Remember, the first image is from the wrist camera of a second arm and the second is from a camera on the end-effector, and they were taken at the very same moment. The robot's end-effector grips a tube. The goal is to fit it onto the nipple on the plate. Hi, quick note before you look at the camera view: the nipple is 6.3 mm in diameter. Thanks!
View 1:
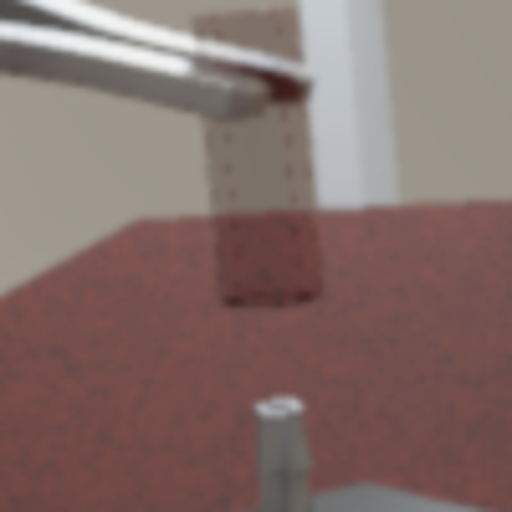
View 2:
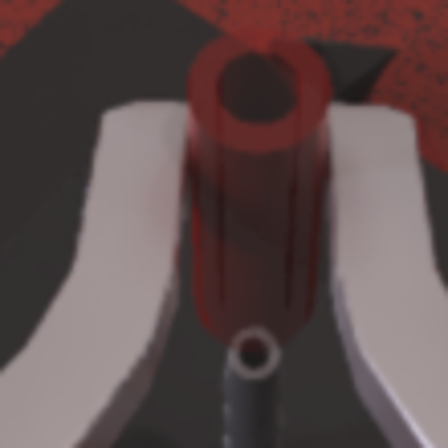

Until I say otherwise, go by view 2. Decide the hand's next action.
It's lined up and straight, so guide it straight on.
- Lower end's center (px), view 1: [270, 299]
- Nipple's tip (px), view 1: [279, 406]
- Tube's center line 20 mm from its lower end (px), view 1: [254, 115]
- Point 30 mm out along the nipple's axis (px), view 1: [256, 132]
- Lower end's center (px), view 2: [255, 291]
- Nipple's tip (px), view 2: [254, 353]
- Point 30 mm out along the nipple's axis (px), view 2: [257, 181]
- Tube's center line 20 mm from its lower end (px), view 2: [257, 168]
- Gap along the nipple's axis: 11.9 mm
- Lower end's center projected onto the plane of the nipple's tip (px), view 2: [254, 353]
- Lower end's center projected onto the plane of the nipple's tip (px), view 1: [279, 406]
